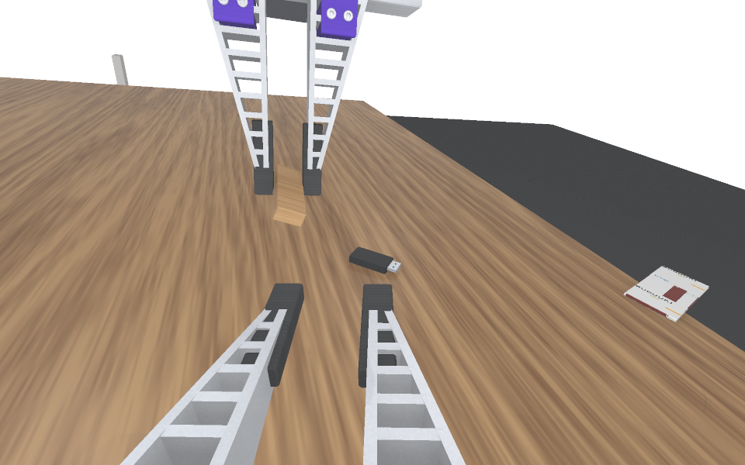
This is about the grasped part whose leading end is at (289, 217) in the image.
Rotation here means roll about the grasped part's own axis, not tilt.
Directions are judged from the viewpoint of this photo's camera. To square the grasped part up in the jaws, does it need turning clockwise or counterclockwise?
counterclockwise
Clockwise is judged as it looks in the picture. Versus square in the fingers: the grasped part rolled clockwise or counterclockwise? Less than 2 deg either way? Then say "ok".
clockwise
